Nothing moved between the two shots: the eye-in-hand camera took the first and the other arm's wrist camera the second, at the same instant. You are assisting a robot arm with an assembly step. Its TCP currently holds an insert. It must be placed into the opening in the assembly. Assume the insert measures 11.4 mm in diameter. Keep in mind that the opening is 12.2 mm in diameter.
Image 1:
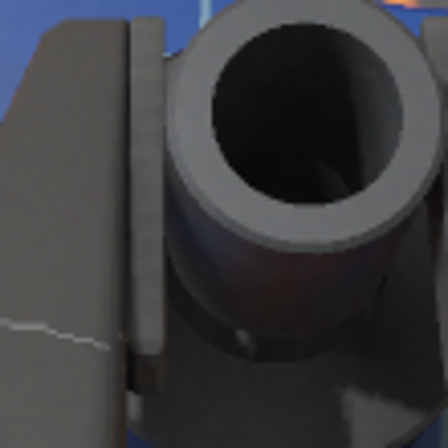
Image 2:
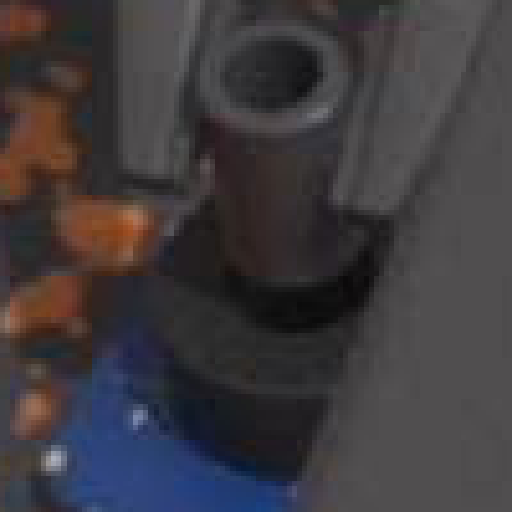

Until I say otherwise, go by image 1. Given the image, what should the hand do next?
It's lined up and straight, so slide it straight in.
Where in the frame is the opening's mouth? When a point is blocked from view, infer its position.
(273, 246)
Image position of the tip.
(280, 223)
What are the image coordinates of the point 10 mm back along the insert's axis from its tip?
(293, 168)
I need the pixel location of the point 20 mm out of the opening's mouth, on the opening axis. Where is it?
(300, 134)
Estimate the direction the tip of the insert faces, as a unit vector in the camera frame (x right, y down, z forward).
[0.00, 0.34, 0.94]
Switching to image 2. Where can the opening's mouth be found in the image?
(300, 274)
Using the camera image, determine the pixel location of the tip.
(294, 231)
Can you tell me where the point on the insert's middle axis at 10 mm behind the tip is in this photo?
(282, 145)
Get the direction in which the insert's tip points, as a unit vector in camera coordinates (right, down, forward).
[0.05, 0.70, 0.72]
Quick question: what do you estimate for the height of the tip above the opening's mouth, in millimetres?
5.1
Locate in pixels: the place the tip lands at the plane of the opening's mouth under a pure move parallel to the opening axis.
(300, 273)
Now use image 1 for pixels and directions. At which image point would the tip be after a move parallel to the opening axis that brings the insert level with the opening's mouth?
(274, 248)
